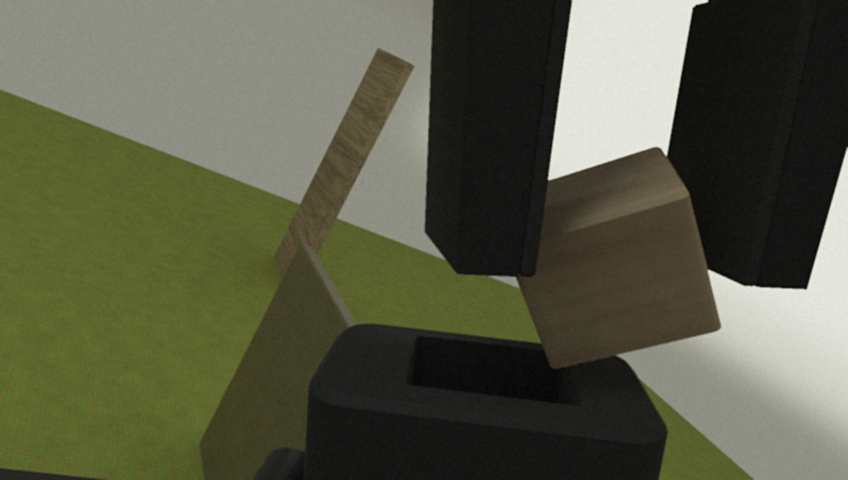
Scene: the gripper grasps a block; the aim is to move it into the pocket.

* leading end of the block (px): (624, 315)
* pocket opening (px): (491, 367)
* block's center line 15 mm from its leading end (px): (596, 228)
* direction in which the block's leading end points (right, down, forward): [0.38, 0.84, 0.39]
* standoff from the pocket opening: 9.0 mm
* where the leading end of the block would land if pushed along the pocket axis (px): (614, 372)
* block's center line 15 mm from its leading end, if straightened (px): (641, 214)
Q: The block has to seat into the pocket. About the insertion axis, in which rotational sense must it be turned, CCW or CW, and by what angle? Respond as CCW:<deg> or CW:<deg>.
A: CCW:5
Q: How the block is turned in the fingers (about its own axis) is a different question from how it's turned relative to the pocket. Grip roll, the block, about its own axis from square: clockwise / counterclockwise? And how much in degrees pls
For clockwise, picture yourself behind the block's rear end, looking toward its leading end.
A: 17° clockwise
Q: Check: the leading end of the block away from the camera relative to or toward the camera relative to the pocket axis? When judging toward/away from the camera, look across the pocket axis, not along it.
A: away
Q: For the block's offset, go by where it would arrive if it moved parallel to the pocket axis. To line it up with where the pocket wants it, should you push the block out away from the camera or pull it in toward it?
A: Pull in
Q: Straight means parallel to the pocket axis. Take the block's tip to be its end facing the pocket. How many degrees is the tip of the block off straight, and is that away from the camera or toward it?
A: 20°, away from the camera
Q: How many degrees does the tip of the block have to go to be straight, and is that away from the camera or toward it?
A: 20°, toward the camera
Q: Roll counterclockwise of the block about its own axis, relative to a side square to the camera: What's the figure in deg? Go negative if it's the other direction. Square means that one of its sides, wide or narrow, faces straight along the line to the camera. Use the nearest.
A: -1
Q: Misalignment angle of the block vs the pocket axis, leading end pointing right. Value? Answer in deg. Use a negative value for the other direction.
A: 23
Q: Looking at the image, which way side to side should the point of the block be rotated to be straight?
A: Left
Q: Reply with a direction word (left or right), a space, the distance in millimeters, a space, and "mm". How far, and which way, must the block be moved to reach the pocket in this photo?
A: left 17.6 mm
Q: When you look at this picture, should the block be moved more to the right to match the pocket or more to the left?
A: left
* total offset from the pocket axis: 18.8 mm
